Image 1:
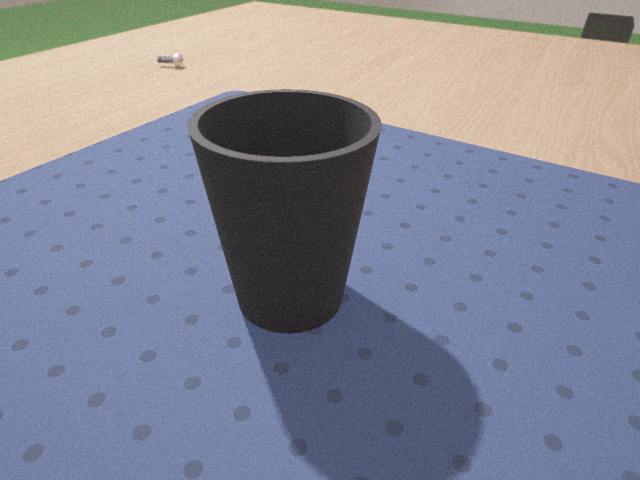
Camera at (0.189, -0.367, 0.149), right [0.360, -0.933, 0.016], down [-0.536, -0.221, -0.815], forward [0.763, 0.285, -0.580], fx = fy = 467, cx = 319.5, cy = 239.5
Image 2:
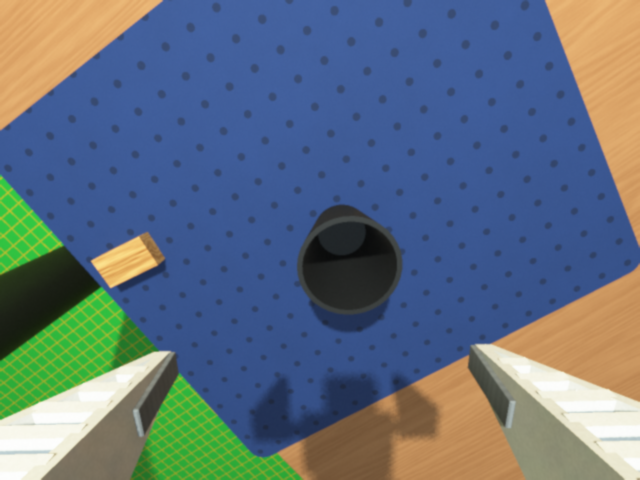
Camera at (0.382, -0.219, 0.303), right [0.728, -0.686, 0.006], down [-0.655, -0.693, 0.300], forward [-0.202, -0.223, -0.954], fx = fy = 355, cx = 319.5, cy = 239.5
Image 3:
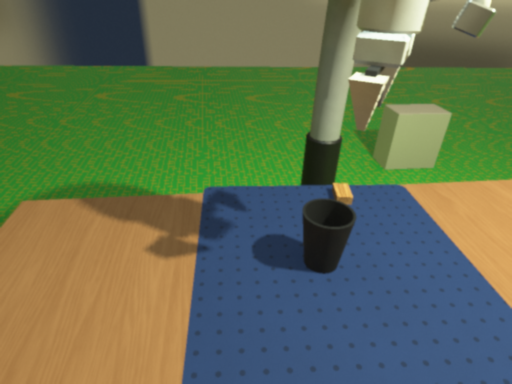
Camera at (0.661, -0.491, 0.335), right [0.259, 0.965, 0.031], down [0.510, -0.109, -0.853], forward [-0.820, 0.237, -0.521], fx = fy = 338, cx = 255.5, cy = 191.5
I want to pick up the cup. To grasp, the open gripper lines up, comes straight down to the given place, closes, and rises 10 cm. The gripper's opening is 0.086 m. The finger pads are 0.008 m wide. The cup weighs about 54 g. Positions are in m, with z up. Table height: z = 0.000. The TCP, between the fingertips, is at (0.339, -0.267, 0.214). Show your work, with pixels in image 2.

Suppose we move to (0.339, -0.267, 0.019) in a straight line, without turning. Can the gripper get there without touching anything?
Path of the gripper's tip: (323, 359) to (319, 211)
Height above the table: 0.214 m to 0.019 m
After 0.128 m, a finger hits the cup at (388, 238).
Answer: No
